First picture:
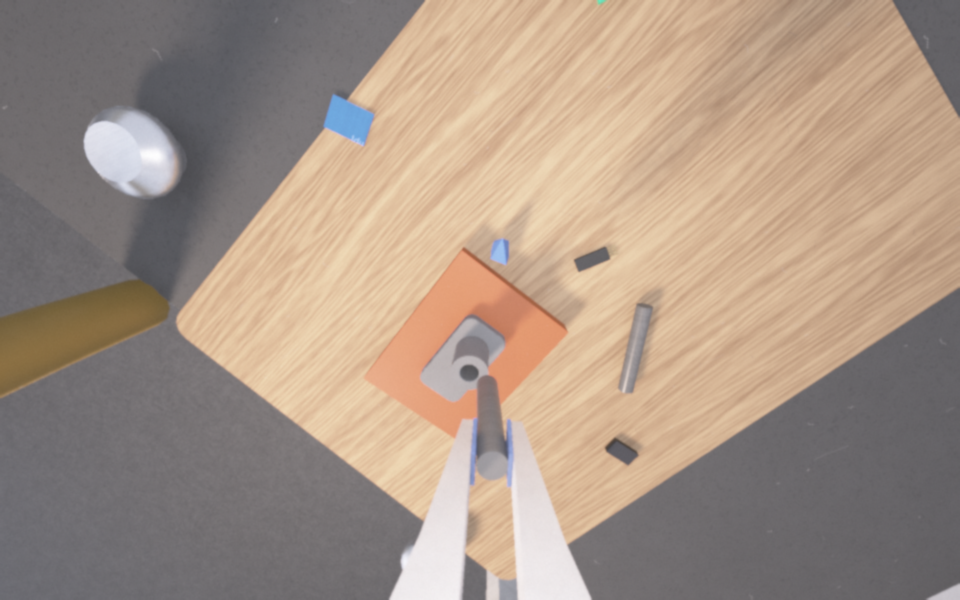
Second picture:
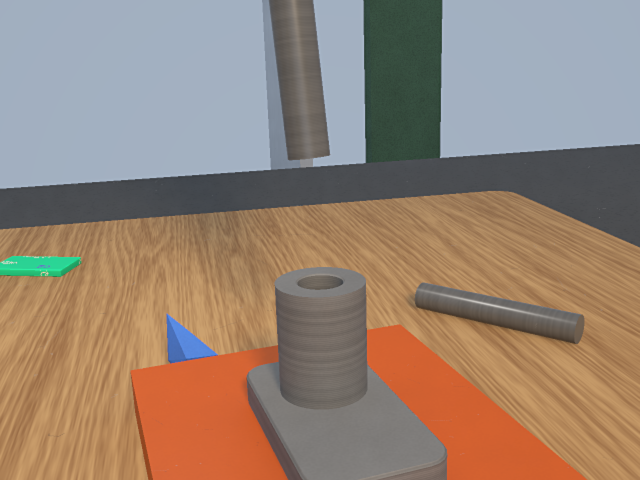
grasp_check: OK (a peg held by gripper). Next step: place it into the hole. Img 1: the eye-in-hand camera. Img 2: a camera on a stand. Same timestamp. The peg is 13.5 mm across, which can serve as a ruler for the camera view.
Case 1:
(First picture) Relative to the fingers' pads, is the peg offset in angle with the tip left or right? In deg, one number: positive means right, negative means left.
-2

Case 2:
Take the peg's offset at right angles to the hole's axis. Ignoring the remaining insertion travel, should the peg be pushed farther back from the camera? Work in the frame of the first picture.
Yes.

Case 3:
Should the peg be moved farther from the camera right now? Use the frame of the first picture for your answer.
Yes

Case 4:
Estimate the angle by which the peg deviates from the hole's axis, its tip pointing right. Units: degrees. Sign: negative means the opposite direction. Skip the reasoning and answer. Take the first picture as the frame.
-2

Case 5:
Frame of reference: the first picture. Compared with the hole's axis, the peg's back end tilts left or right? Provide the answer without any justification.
Right

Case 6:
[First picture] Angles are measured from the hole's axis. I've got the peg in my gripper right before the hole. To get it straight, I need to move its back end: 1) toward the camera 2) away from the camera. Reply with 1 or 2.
2
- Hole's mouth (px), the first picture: [469, 373]
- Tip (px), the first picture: [487, 385]
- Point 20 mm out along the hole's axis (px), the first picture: [467, 387]
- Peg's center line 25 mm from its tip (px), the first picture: [488, 403]
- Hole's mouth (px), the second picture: [320, 281]
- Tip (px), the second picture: [309, 157]
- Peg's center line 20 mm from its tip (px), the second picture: [301, 92]
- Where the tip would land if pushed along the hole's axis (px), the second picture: [312, 263]
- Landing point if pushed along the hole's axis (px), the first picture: [487, 359]

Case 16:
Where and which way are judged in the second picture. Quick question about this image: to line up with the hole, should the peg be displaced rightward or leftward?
It should be displaced rightward.

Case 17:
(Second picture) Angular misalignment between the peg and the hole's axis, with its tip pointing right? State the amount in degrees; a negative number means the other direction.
5

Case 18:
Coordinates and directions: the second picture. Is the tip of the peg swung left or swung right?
It's swung right.
